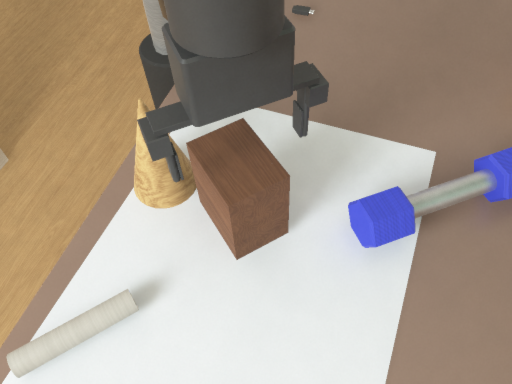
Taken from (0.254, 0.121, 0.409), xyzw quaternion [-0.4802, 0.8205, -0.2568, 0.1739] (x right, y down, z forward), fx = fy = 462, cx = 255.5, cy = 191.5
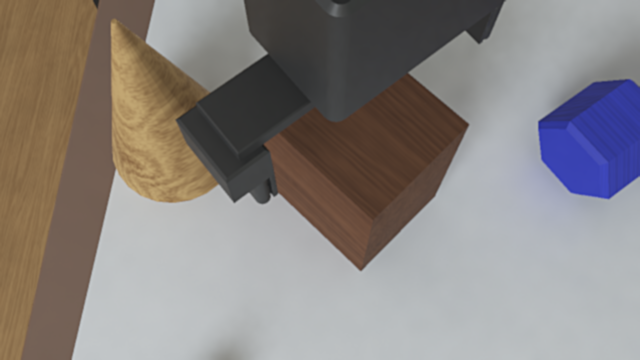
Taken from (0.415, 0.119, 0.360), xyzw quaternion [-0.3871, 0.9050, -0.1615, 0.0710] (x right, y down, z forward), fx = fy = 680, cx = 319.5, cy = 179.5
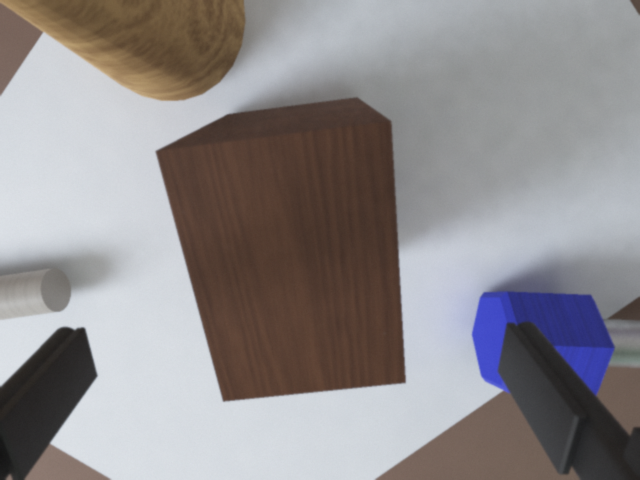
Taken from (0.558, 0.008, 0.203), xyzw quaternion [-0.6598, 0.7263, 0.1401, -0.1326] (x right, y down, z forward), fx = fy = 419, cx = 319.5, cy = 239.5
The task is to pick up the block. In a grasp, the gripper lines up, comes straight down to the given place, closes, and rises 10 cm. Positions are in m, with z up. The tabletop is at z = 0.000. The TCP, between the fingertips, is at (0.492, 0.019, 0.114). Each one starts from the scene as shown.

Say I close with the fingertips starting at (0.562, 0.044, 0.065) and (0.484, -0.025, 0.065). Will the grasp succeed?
No.

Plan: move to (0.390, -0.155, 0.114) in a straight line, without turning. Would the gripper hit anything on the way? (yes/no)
no

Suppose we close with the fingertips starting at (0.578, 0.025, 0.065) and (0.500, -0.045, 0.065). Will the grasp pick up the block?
No.

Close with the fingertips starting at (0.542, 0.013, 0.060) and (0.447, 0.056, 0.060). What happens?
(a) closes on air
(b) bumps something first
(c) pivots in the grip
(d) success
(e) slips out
b

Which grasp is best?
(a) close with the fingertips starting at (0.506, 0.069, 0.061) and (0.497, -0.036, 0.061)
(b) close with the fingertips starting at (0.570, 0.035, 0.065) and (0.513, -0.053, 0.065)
(a)

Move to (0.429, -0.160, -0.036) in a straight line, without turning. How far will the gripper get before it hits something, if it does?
About 0.031 m

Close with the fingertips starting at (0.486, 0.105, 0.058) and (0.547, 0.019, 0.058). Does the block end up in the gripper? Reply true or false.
false

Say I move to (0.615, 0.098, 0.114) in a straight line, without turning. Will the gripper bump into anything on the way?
No.

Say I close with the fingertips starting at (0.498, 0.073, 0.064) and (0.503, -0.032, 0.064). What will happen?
It's held firmly, and lifts cleanly.

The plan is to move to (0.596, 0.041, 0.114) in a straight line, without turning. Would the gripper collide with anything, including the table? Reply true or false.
false
